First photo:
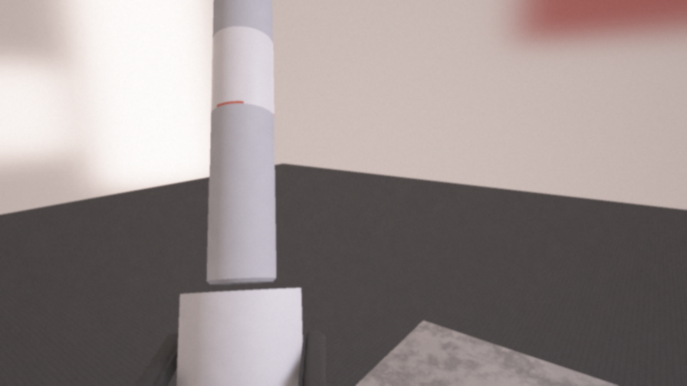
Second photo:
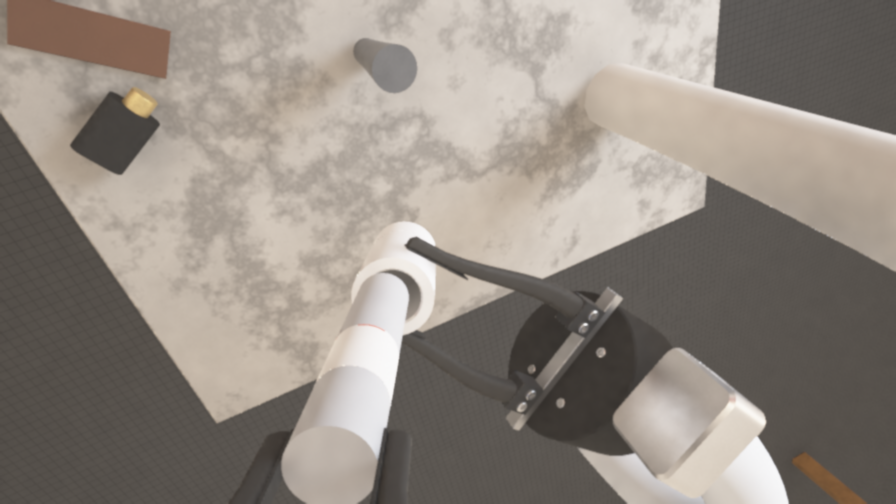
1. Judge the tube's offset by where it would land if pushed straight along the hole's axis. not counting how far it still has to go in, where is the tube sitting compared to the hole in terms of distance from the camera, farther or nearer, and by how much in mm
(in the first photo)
farther, 3.5 mm
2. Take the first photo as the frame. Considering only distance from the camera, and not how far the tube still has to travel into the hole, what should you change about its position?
Move it closer to the camera
